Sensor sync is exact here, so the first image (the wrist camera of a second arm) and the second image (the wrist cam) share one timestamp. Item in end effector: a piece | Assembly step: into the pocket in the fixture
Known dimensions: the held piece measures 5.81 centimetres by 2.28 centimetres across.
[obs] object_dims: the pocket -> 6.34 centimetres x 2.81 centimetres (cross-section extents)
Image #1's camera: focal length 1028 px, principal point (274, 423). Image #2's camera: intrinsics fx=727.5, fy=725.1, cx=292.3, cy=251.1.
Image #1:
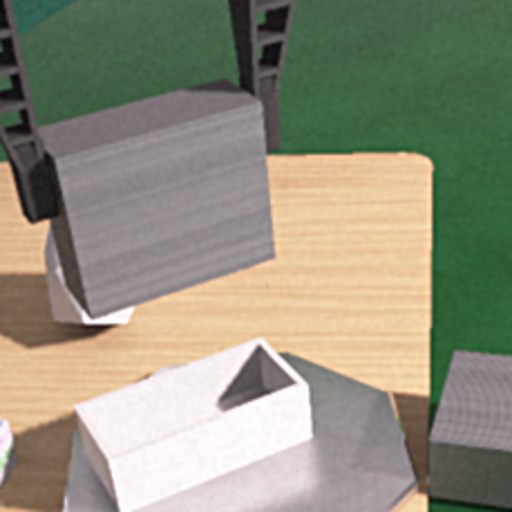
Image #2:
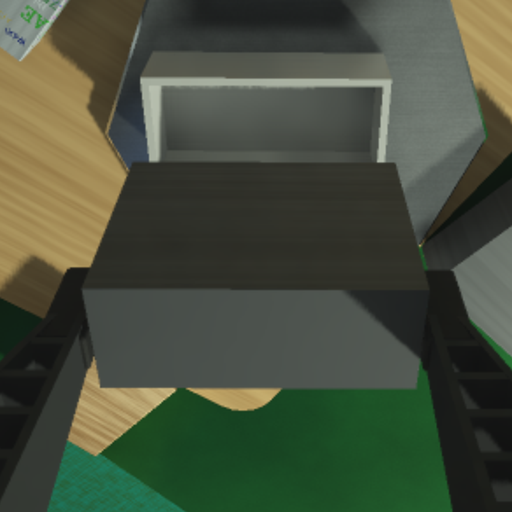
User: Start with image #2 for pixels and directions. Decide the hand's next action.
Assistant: It's lined up and straight, so slide it straight in.
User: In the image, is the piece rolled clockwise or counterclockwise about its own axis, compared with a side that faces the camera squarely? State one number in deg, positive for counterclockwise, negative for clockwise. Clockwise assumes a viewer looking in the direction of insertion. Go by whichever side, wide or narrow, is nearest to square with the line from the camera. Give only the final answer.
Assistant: 4
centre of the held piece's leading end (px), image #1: (171, 272)
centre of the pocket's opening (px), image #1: (190, 395)
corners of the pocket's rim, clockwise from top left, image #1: (82, 406), (258, 342), (298, 383), (113, 455)
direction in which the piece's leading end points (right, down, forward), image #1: [0.08, 0.78, 0.62]
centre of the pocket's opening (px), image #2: (266, 133)
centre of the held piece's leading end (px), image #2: (265, 206)
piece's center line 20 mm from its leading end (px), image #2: (262, 254)
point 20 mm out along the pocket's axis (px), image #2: (264, 166)
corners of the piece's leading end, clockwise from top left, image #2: (132, 161), (395, 162), (387, 248), (143, 247)
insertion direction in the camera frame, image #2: [0.00, -0.55, 0.83]
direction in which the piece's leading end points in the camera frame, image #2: [0.00, -0.55, 0.83]
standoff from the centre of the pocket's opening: 43.8 mm
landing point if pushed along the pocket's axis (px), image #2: (269, 128)
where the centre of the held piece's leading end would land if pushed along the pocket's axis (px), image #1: (190, 391)
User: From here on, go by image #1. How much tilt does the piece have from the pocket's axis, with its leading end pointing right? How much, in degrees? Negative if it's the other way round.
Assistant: 0
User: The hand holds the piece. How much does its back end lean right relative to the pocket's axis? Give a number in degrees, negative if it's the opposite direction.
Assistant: 0
